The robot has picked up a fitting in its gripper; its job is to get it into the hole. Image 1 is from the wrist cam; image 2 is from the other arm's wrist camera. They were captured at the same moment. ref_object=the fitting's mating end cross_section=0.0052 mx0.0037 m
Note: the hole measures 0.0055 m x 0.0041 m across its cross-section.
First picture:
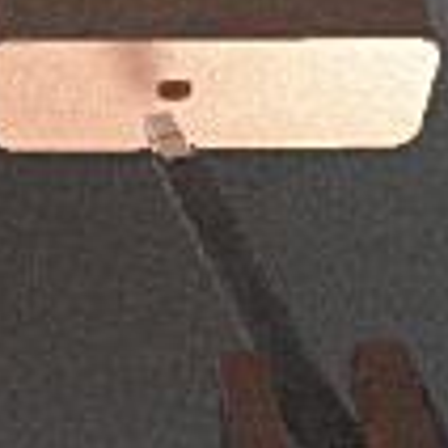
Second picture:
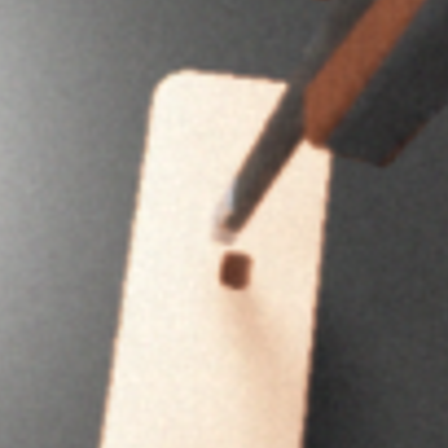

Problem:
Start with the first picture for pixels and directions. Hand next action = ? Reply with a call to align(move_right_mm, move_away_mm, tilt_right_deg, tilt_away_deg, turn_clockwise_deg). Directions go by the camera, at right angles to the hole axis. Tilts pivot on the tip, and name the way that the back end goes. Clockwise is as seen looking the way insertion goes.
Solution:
align(3.4, -1.8, -15, 6, -1)
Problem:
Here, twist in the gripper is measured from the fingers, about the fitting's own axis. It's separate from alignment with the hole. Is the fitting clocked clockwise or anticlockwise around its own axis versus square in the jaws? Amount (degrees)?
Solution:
Can't tell exactly from this view: probably between 27° clockwise and 4° anticlockwise. A closer look or another angle would help.
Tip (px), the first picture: [156, 121]
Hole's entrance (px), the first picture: [174, 90]
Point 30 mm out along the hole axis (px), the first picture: [188, 229]
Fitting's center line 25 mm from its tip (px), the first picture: [209, 219]
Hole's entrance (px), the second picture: [235, 269]
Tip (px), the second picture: [224, 226]
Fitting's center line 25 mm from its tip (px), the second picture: [267, 156]
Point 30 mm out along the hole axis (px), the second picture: [262, 127]
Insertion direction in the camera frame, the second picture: [0.00, 0.41, 0.91]
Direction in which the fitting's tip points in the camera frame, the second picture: [-0.10, 0.16, 0.98]
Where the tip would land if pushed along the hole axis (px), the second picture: [221, 247]
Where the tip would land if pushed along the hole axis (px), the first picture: [154, 100]
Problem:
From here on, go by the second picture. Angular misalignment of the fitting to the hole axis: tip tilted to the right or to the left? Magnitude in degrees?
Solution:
8° left
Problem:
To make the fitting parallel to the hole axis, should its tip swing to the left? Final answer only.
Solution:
No
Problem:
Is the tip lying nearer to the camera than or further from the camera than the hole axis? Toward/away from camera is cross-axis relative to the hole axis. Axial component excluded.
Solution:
Further
